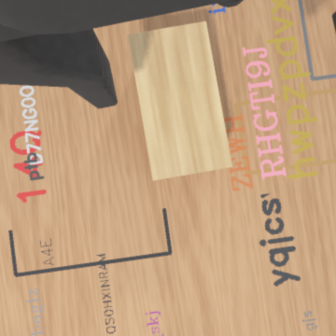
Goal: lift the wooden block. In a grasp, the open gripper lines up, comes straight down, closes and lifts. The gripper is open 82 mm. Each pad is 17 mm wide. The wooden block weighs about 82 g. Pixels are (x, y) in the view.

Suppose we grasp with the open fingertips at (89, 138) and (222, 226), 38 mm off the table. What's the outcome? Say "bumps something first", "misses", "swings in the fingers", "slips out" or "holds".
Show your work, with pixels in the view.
Way in: clear.
The fingers overlap it by 9 mm from their tips.
They meet a corner or a slope.
That's too steep for friction to hold.
Answer: slips out
